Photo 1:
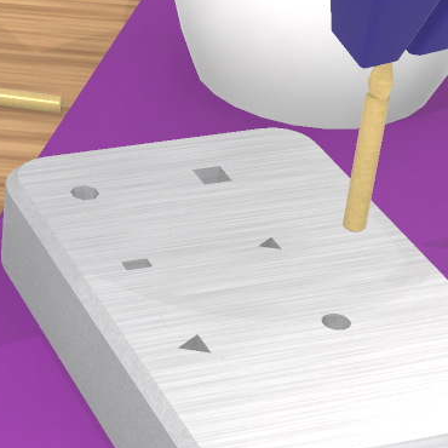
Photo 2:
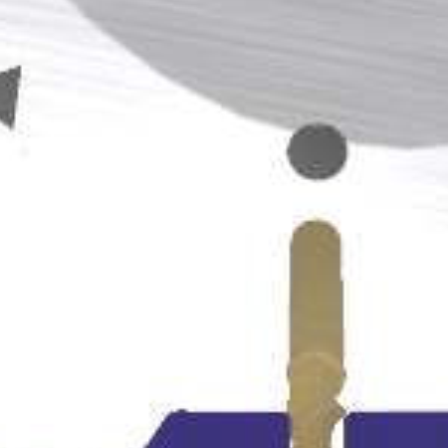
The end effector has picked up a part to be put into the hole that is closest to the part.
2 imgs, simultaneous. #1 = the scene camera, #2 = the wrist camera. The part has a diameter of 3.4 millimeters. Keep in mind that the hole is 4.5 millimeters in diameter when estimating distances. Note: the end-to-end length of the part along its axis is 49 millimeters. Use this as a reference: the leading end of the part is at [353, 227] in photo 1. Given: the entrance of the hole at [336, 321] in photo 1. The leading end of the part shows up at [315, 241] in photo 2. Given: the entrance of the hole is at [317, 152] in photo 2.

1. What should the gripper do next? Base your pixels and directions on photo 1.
It's lined up and straight, so guide it straight in.

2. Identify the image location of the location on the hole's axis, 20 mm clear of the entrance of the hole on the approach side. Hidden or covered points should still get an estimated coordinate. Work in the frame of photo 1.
[356, 210]

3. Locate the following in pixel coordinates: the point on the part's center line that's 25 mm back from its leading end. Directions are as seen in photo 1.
[381, 75]

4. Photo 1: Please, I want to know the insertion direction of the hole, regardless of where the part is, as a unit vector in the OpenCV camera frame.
[-0.04, 0.83, 0.56]

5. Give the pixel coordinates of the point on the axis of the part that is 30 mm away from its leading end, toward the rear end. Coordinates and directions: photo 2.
[316, 442]

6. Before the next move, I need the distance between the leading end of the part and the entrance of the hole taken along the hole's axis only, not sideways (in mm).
17 mm

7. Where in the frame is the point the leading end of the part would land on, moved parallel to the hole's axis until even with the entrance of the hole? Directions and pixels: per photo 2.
[316, 154]

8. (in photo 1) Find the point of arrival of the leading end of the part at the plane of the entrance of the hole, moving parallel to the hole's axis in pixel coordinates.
[336, 322]

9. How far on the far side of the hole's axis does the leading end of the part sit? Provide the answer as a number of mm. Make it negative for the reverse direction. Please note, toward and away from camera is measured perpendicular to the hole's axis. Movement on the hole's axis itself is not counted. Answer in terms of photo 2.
0
